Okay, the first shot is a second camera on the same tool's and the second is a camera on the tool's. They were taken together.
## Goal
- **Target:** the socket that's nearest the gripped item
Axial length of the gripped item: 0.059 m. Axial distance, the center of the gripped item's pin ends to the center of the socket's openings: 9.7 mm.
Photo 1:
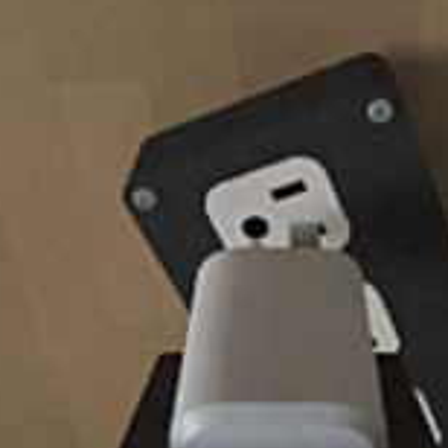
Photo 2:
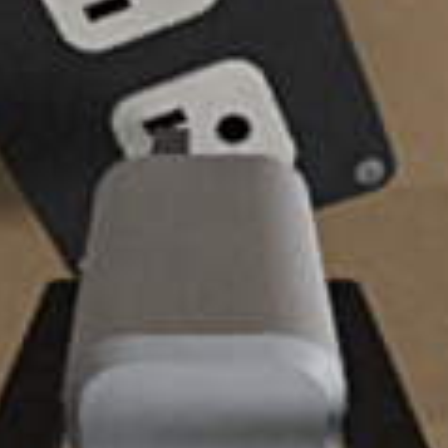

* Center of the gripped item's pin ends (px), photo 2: (201, 162)
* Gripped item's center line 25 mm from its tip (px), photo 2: (202, 251)
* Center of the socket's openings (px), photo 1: (278, 219)
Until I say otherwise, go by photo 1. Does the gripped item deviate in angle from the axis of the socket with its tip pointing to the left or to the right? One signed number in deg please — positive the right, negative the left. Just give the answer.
0
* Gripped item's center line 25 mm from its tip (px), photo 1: (280, 323)
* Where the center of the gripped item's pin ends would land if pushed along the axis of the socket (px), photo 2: (201, 133)
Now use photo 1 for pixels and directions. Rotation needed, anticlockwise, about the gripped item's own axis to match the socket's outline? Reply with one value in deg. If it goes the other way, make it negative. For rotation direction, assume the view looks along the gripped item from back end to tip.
23
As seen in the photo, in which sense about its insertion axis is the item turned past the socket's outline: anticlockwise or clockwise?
clockwise
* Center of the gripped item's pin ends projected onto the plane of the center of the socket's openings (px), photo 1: (280, 224)
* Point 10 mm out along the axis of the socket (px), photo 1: (278, 243)
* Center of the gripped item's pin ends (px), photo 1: (280, 247)
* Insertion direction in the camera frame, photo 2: [0.00, -0.43, 0.90]
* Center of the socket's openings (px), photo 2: (203, 139)
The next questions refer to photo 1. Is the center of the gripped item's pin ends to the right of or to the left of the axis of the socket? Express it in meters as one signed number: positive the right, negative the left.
0.000
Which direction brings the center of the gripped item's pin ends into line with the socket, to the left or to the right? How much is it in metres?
0.000 m
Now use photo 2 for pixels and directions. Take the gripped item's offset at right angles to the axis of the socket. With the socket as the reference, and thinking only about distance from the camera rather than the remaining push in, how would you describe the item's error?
Closer to the camera than the target
